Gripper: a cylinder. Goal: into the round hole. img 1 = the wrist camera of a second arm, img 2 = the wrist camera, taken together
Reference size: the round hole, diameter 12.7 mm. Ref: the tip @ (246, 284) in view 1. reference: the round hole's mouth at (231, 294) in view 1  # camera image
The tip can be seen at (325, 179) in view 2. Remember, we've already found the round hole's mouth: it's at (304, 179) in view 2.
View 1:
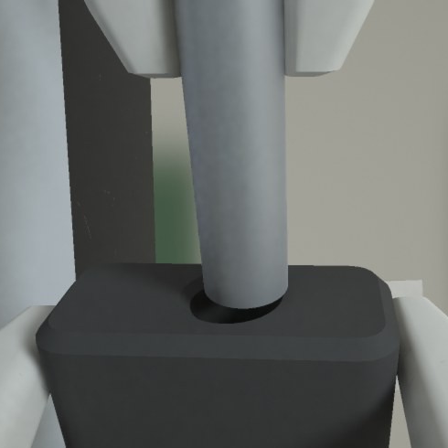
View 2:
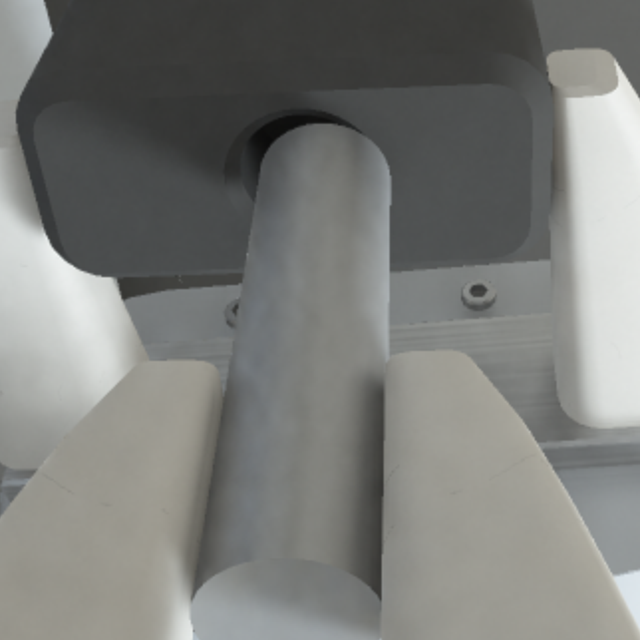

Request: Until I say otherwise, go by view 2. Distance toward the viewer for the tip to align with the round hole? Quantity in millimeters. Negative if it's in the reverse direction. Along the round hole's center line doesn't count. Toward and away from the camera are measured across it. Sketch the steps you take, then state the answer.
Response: View 2: tip at (325, 179), round hole at (304, 179)
View 1: tip at (246, 284), round hole at (231, 294)
Let g be the gap along the axis, d the offset away from view 2's camera, and s the offset to the right in view 2
s ≈ 2.0 mm
In view 2 it looks -0.2 mm out along the axis: 0.54 g + 0.84 d - 0.01 s = -0.2
In view 1 it looks 1.3 mm out along the axis: 0.86 g - 0.48 d - 0.18 s = 1.3
Solving: g = 1.3 mm, d = -1.1 mm
So: -1.1

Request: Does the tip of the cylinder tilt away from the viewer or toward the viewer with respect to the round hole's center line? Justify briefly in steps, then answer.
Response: If it were straight, the cylinder would be seen about 32° from end-on
It's seen about 34° from end-on
Its rear end leans 34 - 32 = 2° away from the viewer, so its tip points toward the viewer
So: Toward
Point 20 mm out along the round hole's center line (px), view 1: (222, 164)
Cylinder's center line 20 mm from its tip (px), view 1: (238, 155)
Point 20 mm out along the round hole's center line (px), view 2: (288, 306)
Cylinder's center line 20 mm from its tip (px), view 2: (313, 316)
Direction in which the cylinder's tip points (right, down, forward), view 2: [-0.01, -0.63, 0.78]
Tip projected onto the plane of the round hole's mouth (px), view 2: (325, 171)
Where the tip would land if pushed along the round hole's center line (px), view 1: (246, 292)

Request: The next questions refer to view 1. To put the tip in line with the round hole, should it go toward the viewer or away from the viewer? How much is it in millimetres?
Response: 0.4 mm toward
